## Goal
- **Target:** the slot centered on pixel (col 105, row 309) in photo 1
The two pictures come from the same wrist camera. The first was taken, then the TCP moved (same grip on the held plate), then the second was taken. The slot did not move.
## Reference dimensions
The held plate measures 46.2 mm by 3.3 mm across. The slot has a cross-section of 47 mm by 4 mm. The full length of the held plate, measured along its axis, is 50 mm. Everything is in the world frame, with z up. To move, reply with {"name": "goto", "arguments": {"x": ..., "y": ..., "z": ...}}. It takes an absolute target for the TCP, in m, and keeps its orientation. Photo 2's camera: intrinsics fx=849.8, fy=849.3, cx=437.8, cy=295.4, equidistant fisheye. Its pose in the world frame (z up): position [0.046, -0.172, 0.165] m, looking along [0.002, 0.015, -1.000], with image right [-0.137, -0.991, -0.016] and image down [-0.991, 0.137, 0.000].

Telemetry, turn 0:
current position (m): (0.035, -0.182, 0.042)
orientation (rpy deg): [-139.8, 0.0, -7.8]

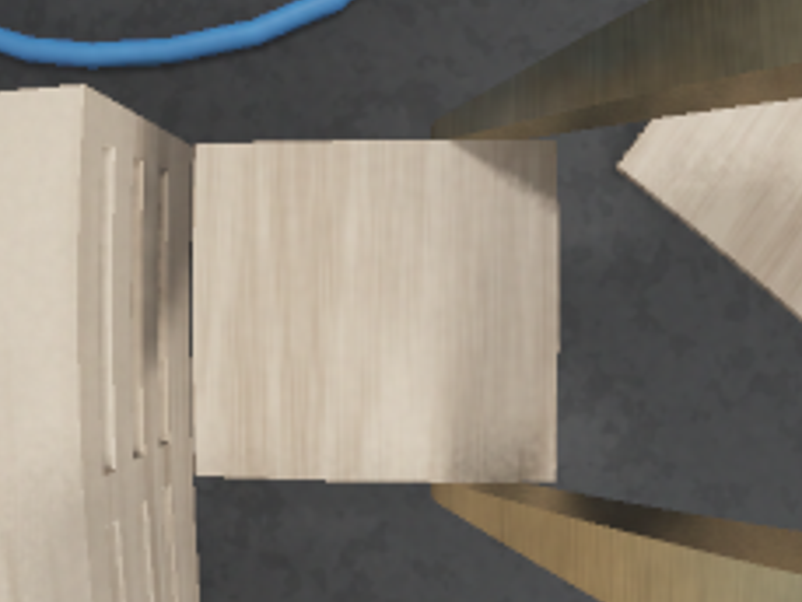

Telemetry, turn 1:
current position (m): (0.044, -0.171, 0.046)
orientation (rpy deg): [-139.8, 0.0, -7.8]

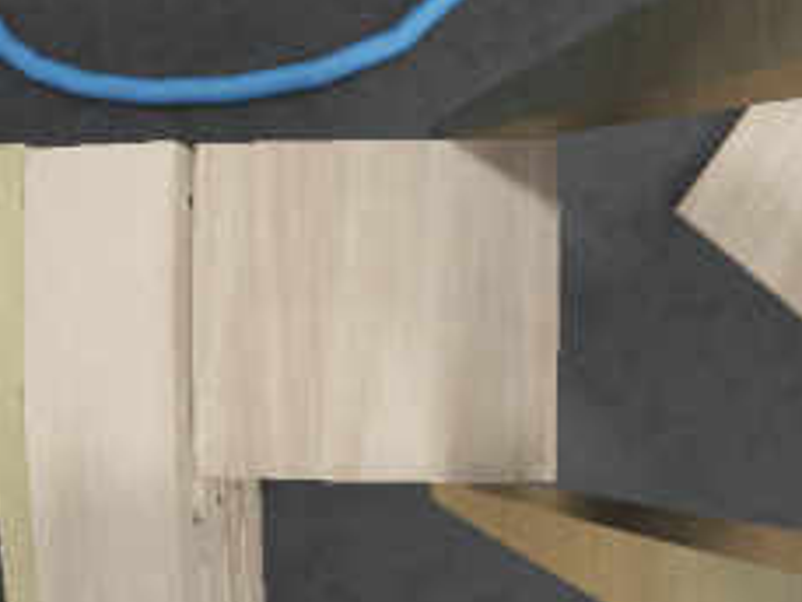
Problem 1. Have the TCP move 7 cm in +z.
{"name": "goto", "arguments": {"x": 0.044, "y": -0.171, "z": 0.116}}

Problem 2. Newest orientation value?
[-139.8, 0.0, -7.8]
